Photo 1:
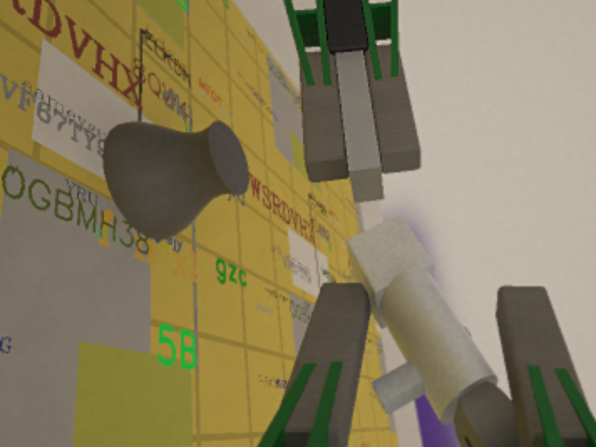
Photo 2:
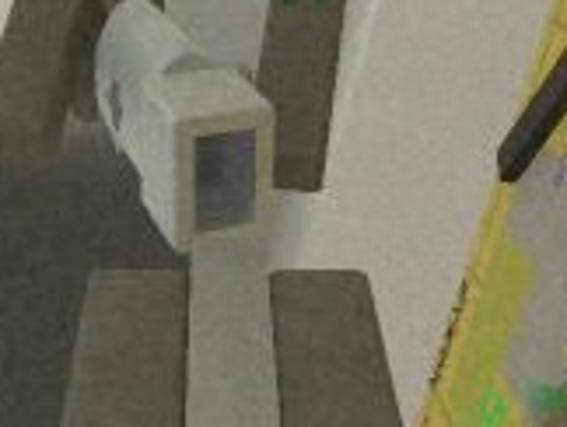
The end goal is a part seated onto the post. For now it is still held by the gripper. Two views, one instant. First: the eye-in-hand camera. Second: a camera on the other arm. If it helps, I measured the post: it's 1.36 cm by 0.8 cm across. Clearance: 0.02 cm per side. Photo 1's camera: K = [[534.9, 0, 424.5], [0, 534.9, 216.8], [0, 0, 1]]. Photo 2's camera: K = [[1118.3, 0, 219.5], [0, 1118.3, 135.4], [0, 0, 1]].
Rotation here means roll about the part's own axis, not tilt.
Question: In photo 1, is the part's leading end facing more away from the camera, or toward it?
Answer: away
